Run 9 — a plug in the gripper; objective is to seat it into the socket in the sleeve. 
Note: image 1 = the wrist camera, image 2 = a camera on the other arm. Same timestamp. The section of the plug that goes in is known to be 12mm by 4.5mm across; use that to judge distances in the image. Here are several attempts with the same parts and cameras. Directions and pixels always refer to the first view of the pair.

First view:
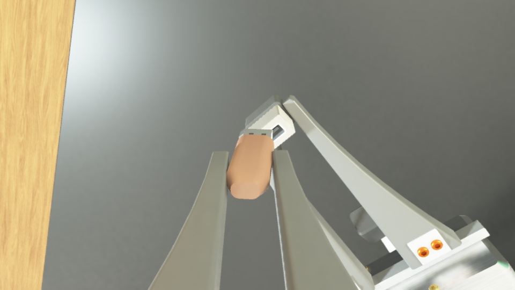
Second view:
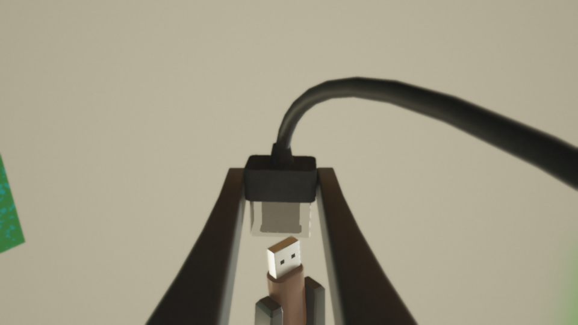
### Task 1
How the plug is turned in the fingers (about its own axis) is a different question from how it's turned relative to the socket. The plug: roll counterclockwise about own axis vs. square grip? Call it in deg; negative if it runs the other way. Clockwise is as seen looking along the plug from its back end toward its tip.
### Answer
-0.1

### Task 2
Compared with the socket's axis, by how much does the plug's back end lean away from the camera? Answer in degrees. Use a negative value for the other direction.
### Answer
-2.5
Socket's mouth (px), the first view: (271, 135)
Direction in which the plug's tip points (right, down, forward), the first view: [0.10, -0.42, 0.90]

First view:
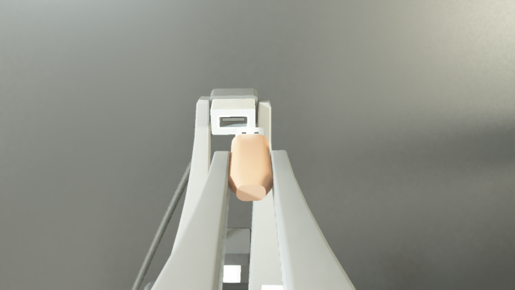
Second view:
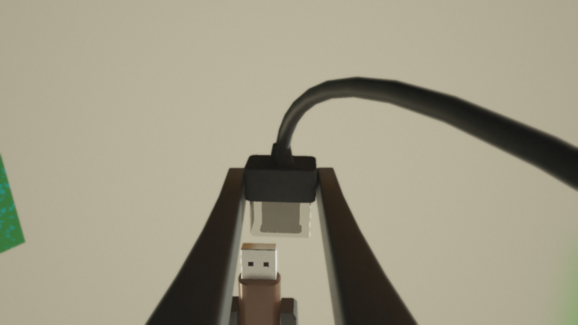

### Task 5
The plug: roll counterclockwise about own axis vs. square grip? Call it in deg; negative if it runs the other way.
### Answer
0.0

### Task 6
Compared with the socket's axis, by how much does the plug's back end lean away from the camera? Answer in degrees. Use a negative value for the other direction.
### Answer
-0.4
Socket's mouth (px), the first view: (233, 121)
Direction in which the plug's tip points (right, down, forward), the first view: [-0.02, -0.45, 0.89]

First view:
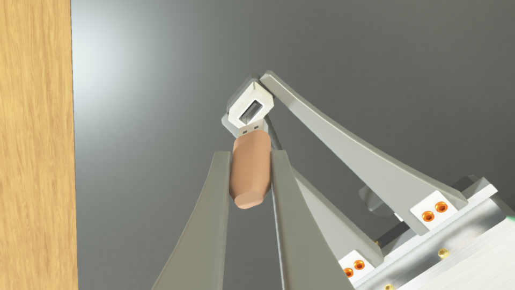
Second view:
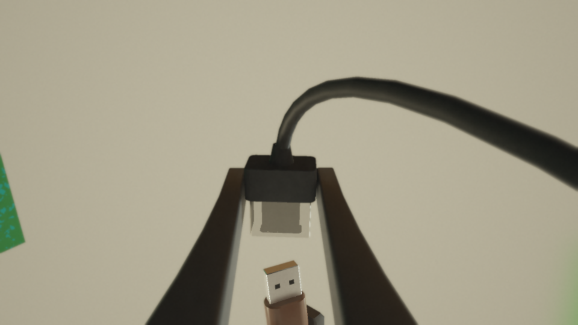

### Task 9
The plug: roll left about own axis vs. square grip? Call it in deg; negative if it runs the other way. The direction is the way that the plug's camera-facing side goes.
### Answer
26.4

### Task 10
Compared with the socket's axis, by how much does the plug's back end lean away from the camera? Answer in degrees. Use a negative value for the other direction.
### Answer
6.9
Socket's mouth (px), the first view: (250, 112)
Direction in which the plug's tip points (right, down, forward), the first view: [0.02, -0.55, 0.83]

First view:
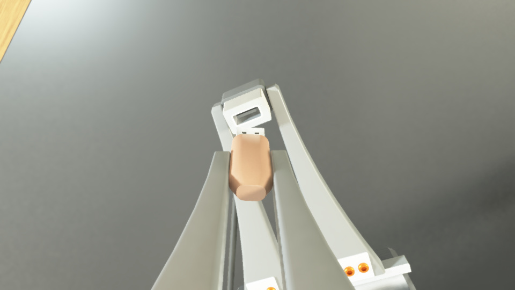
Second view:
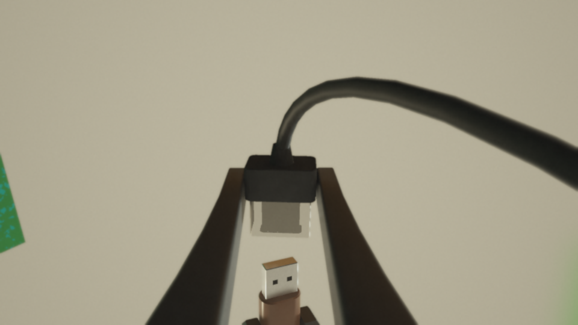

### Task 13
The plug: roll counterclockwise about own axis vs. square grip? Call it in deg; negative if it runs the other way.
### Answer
-3.8

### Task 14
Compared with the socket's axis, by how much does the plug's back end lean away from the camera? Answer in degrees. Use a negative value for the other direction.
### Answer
0.0
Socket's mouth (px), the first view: (247, 116)
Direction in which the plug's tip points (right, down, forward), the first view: [-0.02, -0.45, 0.89]

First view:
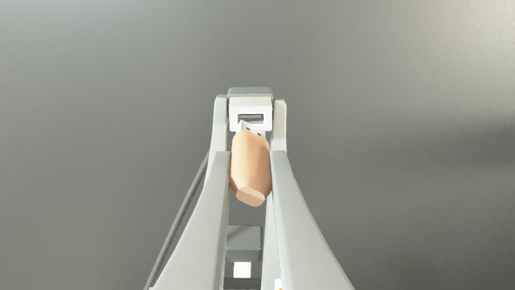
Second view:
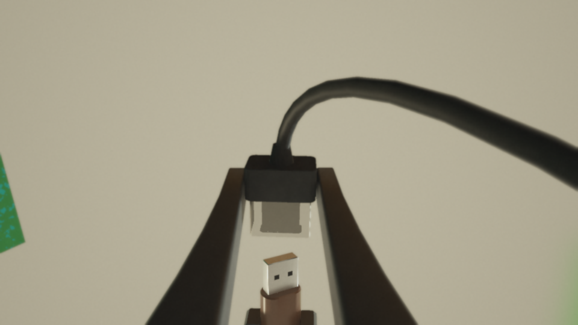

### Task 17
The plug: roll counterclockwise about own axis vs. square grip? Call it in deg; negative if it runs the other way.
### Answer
-30.4

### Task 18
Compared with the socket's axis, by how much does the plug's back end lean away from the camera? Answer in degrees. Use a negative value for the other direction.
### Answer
3.5
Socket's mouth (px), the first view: (250, 118)
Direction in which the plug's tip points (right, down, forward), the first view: [-0.01, -0.51, 0.86]

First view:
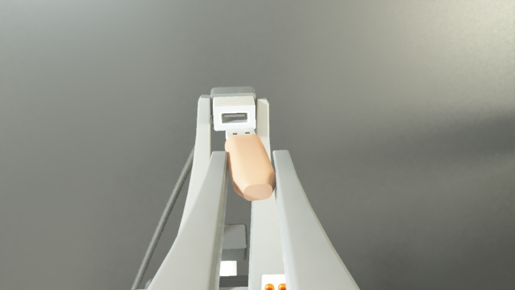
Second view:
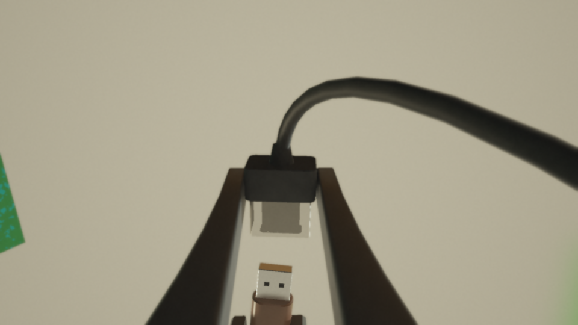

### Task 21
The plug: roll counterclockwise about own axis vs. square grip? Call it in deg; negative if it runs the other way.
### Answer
0.0
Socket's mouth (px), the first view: (234, 118)
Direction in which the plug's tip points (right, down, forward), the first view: [-0.17, -0.44, 0.88]
